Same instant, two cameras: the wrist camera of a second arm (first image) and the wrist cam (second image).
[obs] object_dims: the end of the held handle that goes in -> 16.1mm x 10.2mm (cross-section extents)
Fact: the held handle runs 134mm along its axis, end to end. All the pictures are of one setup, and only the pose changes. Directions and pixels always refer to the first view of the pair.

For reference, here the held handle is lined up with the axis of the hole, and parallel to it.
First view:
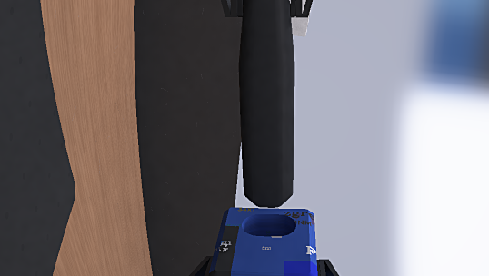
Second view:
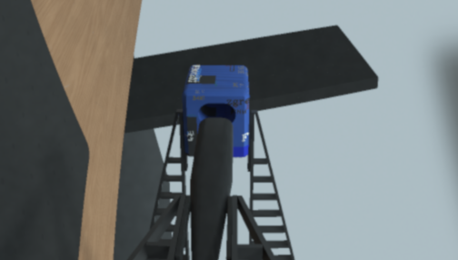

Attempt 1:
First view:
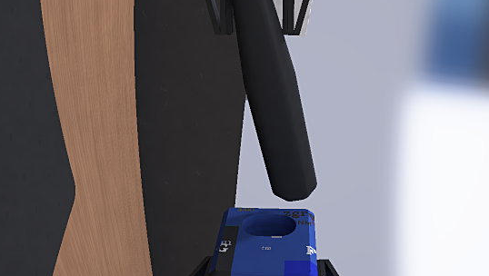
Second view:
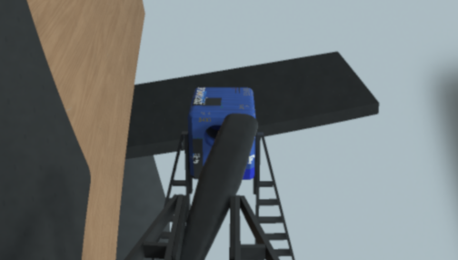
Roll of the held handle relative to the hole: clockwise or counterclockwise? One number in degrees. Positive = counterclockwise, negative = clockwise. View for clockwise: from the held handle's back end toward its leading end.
0

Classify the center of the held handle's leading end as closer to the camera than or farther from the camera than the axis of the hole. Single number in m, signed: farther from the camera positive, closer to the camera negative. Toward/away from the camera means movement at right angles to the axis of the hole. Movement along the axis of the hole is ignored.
+0.0113

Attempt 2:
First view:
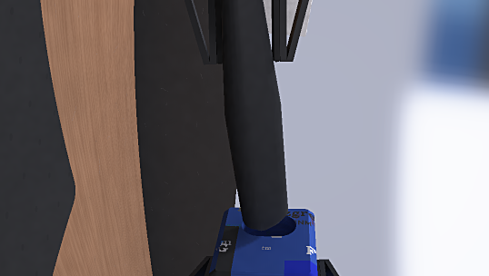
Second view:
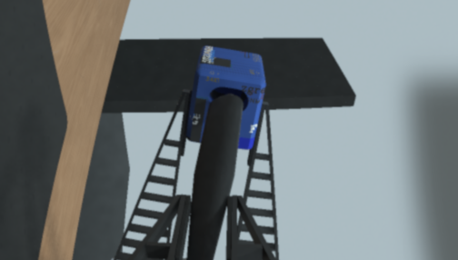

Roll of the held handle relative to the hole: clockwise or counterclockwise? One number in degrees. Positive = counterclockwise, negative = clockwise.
+34

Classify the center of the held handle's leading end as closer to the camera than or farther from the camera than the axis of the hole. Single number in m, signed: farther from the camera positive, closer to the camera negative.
+0.0004

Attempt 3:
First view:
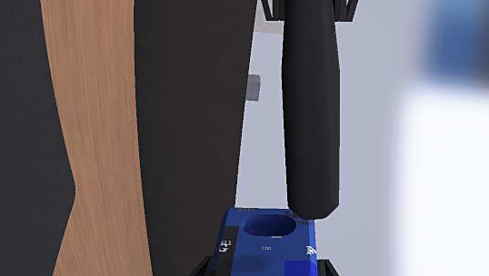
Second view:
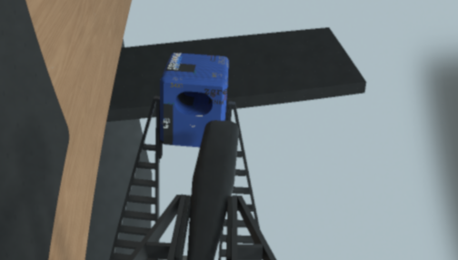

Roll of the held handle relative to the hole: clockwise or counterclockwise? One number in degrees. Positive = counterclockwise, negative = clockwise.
+4

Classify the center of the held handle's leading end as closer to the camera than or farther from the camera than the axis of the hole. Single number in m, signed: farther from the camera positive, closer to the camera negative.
-0.0064
